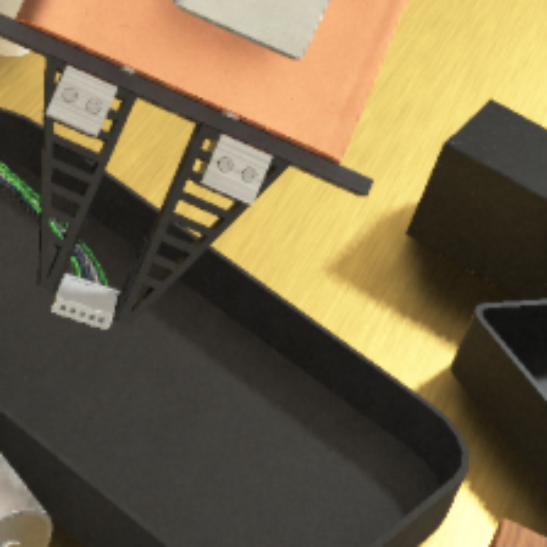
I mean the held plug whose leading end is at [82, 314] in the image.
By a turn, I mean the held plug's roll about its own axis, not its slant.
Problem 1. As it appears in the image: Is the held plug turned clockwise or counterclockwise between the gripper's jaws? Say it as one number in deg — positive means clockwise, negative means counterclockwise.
-6

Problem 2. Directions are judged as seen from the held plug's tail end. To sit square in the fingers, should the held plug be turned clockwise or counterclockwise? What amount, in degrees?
counterclockwise, 6°

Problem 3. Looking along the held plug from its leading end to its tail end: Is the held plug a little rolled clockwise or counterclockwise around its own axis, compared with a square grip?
counterclockwise
